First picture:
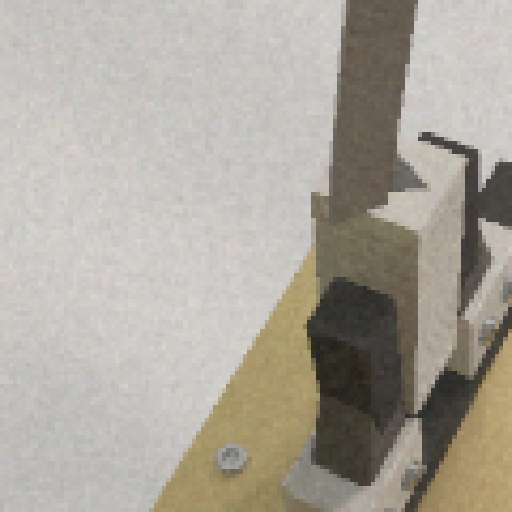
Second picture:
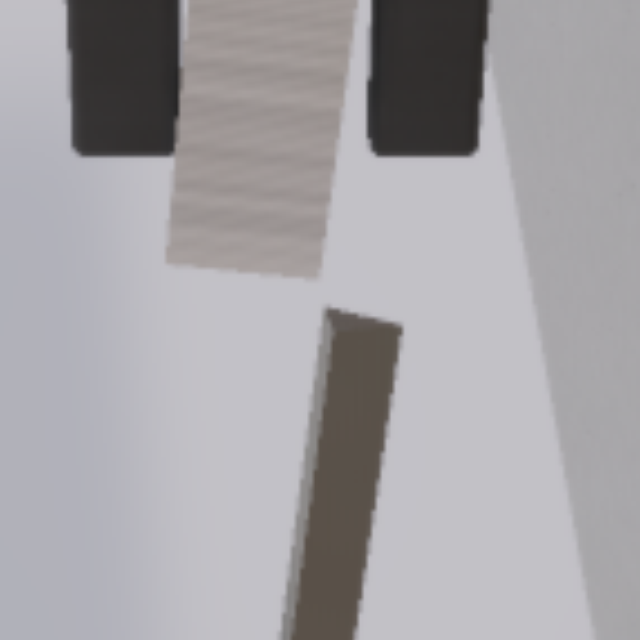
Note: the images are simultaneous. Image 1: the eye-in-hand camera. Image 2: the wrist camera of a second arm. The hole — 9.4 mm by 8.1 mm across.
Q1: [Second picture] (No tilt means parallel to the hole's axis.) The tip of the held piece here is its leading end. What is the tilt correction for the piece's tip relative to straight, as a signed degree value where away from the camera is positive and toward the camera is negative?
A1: -6°
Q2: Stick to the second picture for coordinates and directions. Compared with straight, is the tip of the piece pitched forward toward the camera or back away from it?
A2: The tip is pitched back away from the camera.
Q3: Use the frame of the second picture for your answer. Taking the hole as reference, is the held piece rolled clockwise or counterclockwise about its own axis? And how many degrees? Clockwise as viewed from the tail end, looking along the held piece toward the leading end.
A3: Counterclockwise, 26 deg
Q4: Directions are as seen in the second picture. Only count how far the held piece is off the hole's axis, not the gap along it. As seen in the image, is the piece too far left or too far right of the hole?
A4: Too far right
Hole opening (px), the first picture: (388, 173)
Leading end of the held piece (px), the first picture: (347, 201)
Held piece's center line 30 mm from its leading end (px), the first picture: (369, 10)
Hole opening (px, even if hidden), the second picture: (244, 242)
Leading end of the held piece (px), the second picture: (353, 320)
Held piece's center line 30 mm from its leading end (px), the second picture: (310, 625)
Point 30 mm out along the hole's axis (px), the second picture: (210, 542)
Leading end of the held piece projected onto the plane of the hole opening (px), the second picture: (363, 255)
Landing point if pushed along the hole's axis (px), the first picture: (348, 235)
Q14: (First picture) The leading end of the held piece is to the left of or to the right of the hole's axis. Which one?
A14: Left
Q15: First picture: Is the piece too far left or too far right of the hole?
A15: left
